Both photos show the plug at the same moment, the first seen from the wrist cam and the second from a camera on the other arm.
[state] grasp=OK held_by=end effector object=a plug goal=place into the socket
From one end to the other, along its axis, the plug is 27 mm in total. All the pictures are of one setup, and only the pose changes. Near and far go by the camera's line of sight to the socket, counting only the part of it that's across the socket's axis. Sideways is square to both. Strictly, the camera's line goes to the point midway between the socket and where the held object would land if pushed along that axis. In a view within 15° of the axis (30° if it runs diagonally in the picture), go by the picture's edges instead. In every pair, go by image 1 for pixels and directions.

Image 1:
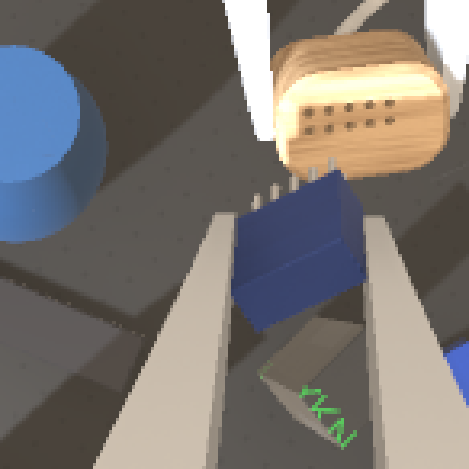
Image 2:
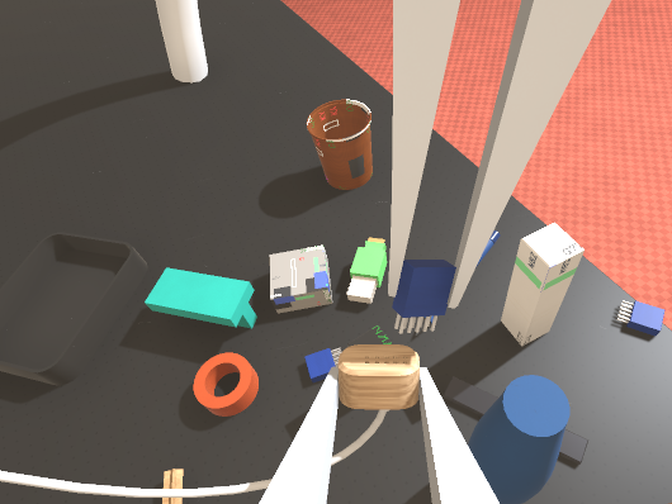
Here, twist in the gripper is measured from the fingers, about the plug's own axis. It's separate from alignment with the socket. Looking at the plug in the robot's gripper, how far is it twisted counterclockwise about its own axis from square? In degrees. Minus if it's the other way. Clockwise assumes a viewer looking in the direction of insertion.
+30.8
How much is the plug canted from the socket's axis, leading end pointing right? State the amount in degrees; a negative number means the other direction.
+10.1
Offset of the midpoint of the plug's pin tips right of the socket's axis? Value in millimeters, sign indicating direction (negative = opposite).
-12.1
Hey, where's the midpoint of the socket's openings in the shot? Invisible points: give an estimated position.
(349, 117)
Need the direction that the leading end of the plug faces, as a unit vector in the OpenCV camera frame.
[0.03, -0.33, 0.94]

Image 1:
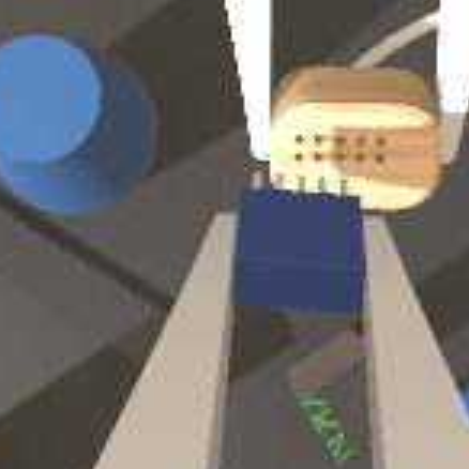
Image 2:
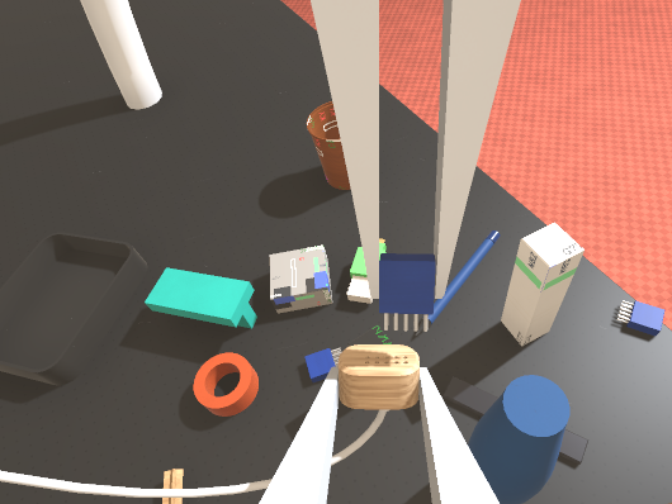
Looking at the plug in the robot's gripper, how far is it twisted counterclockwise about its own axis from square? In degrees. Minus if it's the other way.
-3.6
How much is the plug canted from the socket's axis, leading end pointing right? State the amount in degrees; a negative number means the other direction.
0.0
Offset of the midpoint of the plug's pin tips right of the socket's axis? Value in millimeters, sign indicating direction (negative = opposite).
-6.8
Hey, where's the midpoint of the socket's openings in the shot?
(339, 149)
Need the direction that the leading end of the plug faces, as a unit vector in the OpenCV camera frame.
[0.03, -0.33, 0.94]

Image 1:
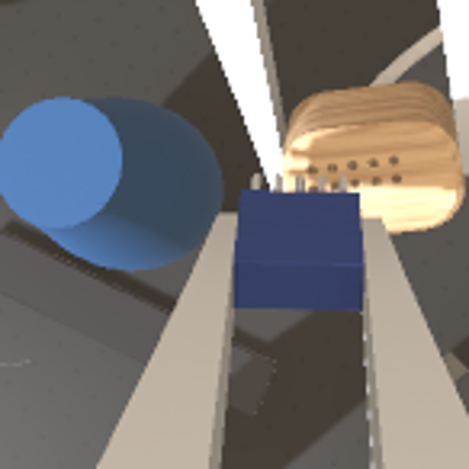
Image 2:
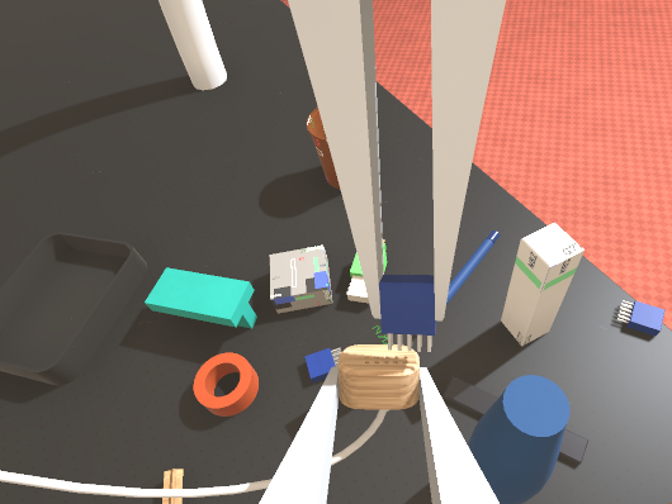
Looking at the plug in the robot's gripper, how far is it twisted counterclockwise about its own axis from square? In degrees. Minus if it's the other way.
0.0
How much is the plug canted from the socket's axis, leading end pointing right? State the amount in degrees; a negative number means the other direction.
-3.1
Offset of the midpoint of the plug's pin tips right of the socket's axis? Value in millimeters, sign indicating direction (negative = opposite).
-8.8
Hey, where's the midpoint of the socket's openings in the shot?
(354, 175)
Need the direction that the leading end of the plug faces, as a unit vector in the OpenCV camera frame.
[0.03, -0.33, 0.94]

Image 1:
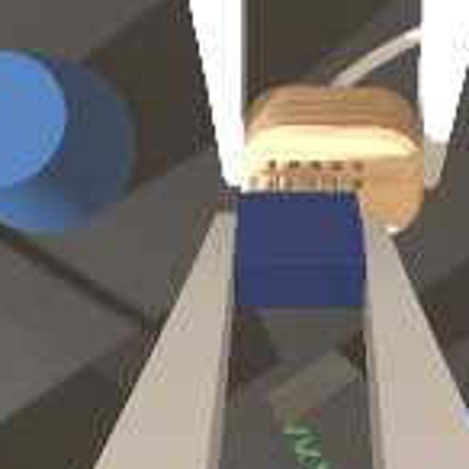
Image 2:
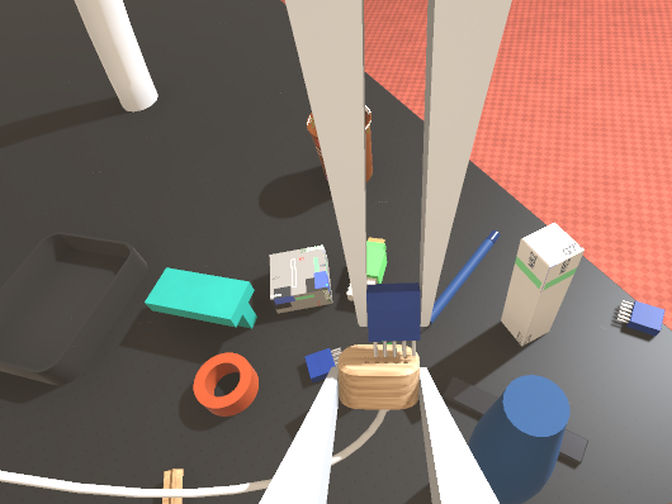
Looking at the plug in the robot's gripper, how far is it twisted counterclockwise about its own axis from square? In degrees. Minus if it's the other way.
0.0
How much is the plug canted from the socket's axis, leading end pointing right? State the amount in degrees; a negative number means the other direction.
-1.9
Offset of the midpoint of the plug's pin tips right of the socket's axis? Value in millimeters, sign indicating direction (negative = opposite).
-3.1
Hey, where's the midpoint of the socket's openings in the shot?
(315, 175)
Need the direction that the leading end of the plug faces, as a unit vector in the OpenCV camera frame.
[0.00, -0.32, 0.95]

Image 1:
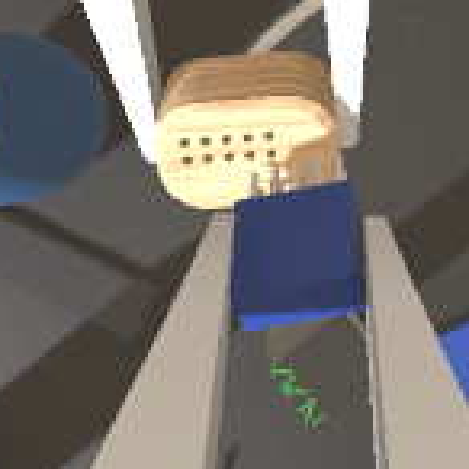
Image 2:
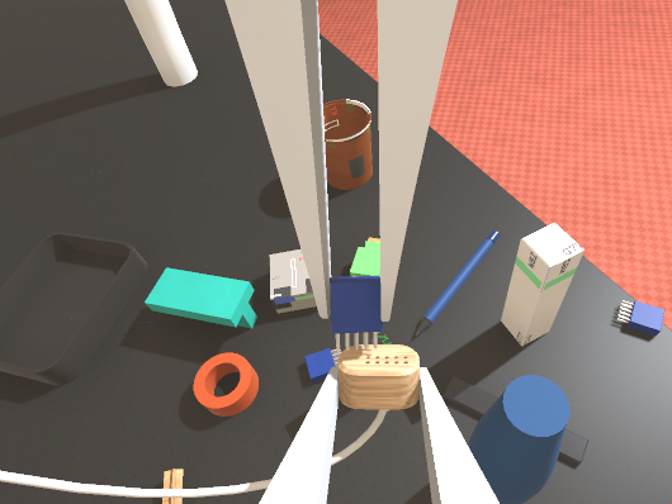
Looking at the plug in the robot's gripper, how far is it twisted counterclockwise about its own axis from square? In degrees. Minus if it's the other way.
+15.2
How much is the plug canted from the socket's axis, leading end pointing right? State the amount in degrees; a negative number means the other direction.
-0.7
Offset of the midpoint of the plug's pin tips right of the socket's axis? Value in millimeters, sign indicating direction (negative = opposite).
+11.7
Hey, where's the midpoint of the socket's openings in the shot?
(228, 149)
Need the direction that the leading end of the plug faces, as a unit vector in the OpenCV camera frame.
[0.02, -0.52, 0.85]
